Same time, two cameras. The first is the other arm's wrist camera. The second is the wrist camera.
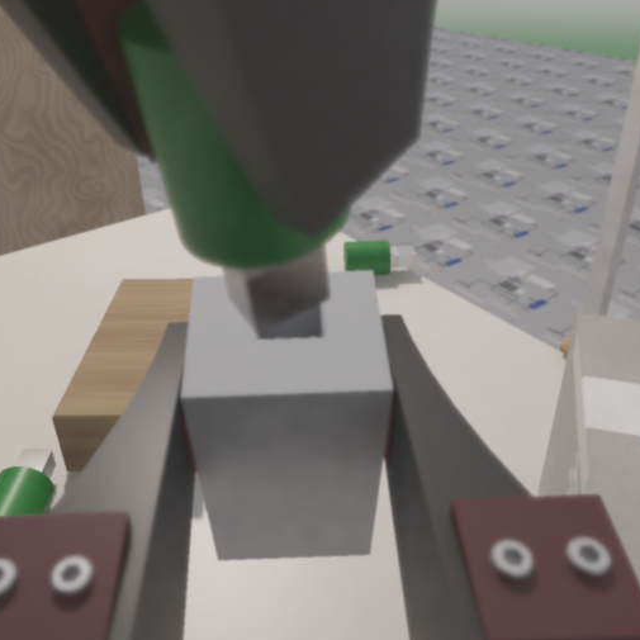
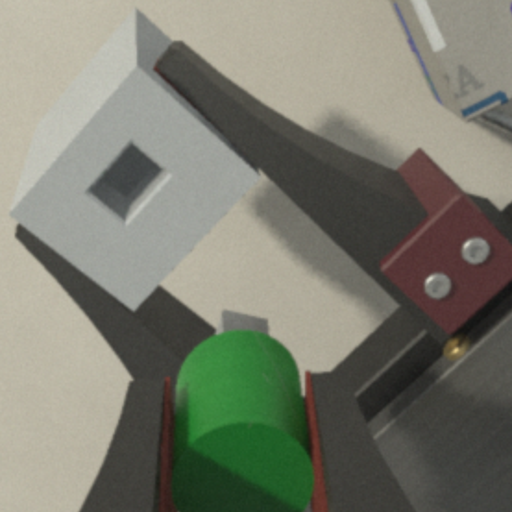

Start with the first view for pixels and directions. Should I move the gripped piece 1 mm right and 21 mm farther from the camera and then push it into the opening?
Not yet. Swing the gripped piece's back end 5° right, pivoting on its tip. Roll it 28° clockwise, as seen from its back end. Then make that move, and slide it straight in.

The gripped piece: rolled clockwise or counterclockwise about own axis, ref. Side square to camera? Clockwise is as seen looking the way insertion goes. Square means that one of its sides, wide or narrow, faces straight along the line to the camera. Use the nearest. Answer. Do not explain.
Counterclockwise

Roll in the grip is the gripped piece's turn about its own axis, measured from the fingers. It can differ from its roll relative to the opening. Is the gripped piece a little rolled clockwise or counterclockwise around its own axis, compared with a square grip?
Clockwise
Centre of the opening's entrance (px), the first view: (289, 319)
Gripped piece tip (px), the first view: (279, 301)
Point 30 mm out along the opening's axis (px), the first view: (284, 163)
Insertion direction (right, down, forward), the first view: [0.03, 0.70, 0.71]
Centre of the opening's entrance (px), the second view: (128, 183)
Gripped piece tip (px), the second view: (236, 340)
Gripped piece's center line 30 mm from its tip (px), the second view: (241, 467)
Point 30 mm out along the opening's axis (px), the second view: (127, 255)
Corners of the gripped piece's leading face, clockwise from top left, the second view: (223, 309), (266, 318), (249, 371), (207, 362)
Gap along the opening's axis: 26 mm
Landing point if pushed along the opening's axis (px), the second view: (222, 270)
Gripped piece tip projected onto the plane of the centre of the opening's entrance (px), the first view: (285, 430)

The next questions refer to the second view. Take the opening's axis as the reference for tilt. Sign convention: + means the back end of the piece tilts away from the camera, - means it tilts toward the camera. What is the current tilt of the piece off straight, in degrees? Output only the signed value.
+3

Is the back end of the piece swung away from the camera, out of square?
Yes
